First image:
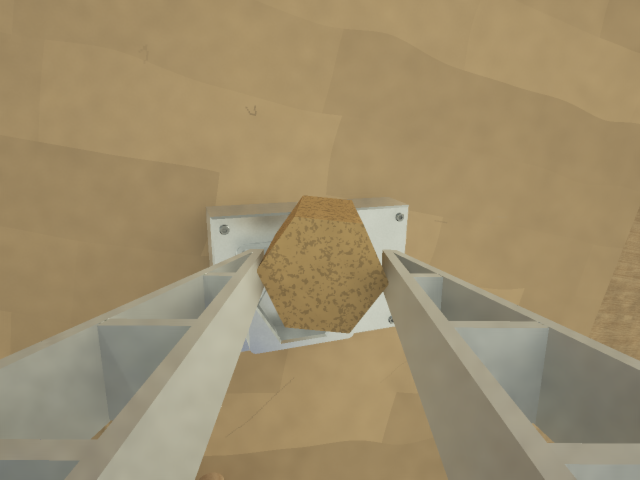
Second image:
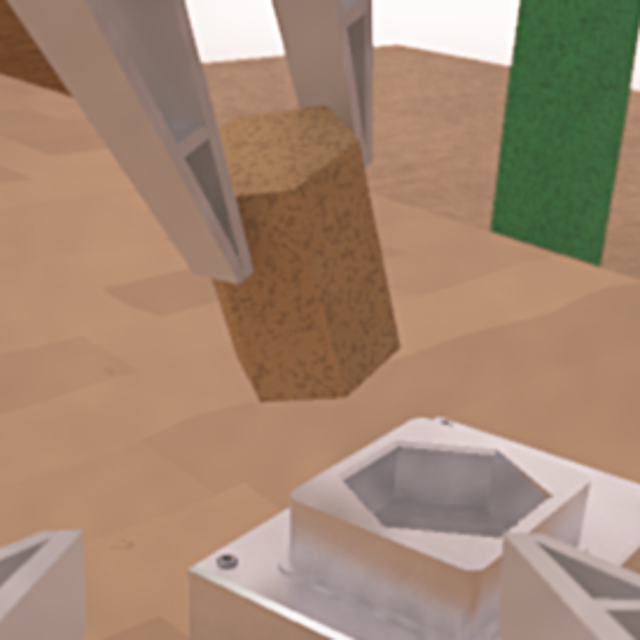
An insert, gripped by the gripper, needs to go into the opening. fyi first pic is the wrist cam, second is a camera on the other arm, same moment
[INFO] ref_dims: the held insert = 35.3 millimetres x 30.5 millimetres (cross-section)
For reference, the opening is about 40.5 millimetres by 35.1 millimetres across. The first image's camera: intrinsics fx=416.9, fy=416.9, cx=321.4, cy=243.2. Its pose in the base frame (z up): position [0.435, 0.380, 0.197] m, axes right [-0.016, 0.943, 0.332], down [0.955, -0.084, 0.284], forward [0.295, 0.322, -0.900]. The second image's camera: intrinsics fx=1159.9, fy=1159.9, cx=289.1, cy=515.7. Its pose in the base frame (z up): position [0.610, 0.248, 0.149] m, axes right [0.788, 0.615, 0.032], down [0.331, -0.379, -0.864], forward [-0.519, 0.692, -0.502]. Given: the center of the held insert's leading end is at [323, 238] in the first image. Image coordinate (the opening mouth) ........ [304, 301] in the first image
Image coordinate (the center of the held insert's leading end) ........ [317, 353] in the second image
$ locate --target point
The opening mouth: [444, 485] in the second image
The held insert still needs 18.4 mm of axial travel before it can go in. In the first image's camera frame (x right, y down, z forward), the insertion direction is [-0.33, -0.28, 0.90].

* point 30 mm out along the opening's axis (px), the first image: [328, 335]
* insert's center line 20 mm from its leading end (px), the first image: [323, 252]
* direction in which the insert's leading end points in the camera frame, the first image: [0.00, -0.23, 0.97]
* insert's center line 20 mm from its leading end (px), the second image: [295, 270]
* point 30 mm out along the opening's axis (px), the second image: [460, 343]
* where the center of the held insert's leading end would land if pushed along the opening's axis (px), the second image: [313, 433]
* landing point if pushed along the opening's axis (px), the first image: [308, 226]

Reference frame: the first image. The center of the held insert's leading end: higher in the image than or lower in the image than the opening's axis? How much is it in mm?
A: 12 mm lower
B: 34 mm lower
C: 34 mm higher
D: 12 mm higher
C

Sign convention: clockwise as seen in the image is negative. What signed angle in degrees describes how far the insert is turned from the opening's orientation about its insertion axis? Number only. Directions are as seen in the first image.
-6

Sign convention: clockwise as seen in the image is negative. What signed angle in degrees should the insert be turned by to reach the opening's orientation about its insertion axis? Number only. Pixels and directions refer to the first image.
6

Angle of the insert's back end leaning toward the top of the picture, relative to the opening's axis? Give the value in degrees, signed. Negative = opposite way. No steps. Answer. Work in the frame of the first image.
4

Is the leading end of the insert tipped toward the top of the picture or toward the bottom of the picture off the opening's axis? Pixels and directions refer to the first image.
down

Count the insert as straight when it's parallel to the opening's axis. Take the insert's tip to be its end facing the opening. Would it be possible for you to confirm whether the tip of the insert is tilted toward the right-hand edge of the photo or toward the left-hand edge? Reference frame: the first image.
It is tilted toward the right-hand edge.

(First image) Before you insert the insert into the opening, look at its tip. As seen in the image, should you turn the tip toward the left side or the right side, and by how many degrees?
The left side, 20 degrees

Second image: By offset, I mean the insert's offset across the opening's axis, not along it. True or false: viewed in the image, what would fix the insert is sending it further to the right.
True

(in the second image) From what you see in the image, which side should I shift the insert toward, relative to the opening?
The right
